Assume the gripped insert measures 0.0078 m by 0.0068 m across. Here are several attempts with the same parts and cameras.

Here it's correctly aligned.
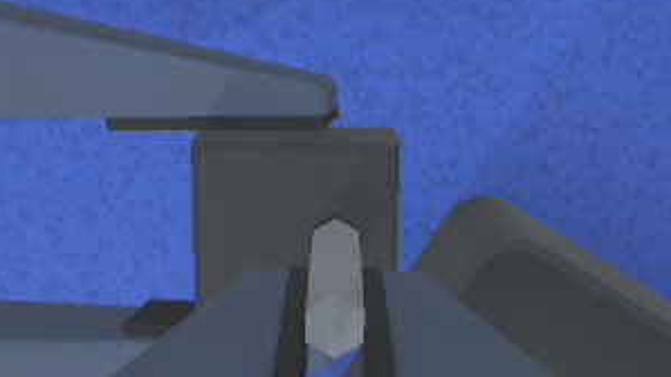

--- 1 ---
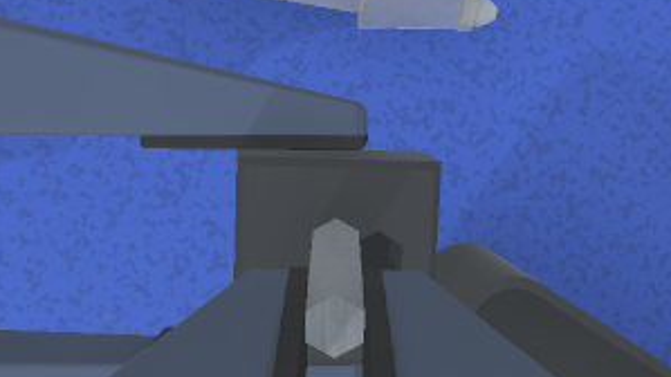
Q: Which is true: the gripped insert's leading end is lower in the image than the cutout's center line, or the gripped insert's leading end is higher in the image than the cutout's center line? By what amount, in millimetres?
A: higher, 2.7 mm

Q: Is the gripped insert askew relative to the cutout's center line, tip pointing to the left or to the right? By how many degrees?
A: right, 5°

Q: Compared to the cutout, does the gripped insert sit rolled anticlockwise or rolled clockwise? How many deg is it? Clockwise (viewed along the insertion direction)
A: anticlockwise, 2°

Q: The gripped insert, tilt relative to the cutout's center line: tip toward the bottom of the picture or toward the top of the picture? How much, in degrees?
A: up, 5°

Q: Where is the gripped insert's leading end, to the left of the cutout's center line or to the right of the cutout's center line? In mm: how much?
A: left, 6.3 mm
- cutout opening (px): (376, 259)
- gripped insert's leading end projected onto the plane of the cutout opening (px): (335, 242)

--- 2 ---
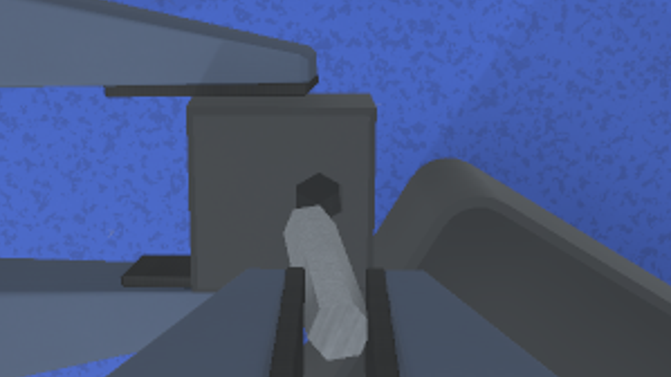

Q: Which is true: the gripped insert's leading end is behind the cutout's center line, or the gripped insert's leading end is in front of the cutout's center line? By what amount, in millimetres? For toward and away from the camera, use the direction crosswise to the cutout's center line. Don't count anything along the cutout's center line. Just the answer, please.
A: in front, 0.2 mm

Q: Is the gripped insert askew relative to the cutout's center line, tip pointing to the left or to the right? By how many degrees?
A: left, 5°

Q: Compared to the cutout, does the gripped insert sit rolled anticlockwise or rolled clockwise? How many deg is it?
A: clockwise, 22°

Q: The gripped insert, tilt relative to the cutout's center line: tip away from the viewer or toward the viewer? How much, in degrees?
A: toward, 4°

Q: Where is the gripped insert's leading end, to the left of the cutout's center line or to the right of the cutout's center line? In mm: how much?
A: left, 1.8 mm
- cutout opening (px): (319, 198)
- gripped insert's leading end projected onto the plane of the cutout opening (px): (307, 198)

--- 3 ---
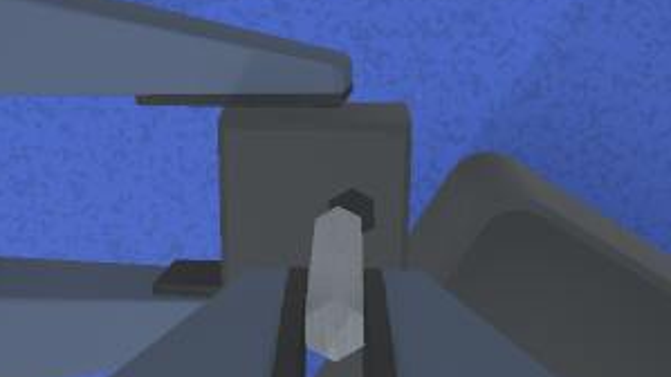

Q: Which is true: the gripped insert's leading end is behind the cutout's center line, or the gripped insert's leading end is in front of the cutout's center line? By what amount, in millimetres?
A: in front, 1.7 mm

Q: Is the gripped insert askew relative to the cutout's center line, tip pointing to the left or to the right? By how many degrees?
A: right, 1°

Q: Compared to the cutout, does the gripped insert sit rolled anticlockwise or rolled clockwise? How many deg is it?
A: anticlockwise, 3°

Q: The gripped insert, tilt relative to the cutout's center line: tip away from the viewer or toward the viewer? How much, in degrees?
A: 0°

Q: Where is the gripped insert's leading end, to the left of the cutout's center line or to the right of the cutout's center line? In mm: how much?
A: left, 2.1 mm
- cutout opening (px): (352, 214)
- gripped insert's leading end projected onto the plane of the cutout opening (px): (339, 204)

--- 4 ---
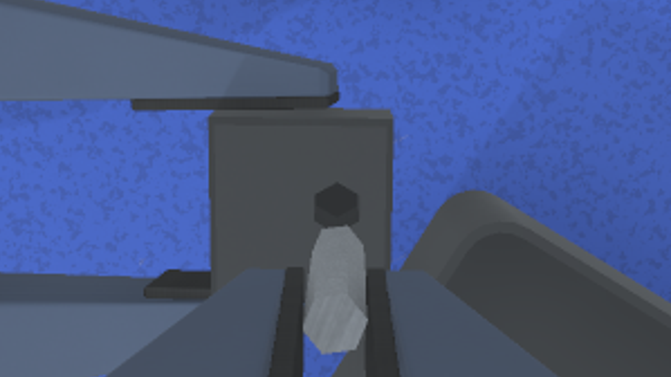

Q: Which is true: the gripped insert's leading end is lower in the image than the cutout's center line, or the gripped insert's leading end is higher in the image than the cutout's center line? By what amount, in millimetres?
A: lower, 2.3 mm

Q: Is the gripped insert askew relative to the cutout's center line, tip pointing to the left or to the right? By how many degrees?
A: right, 1°

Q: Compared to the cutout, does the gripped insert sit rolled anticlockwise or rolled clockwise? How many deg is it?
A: clockwise, 21°

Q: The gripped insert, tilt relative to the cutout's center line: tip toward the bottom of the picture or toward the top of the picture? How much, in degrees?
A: 0°

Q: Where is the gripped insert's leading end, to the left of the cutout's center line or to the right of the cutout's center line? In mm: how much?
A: right, 0.2 mm
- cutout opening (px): (336, 208)
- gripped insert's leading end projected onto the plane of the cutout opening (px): (337, 221)

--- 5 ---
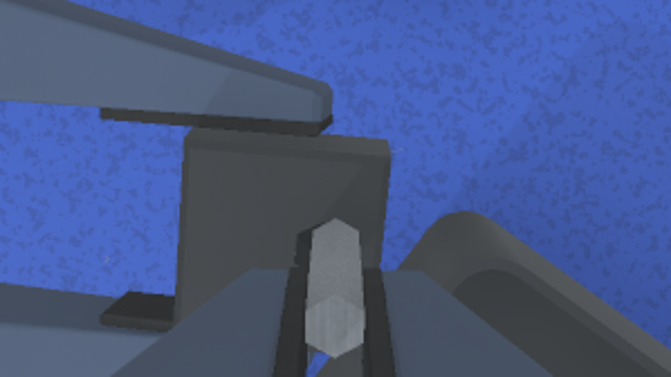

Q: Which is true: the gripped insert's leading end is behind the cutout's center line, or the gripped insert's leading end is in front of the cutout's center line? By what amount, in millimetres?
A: in front, 1.3 mm

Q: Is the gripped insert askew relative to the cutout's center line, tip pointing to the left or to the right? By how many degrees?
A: 0°

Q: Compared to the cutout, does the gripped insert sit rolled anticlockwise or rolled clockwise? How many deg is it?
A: anticlockwise, 5°

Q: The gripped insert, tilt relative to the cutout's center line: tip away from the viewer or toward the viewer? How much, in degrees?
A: 0°

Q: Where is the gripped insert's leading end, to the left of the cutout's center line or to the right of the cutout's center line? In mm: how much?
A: right, 2.3 mm
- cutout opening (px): (320, 250)
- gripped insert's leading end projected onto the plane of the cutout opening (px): (335, 243)
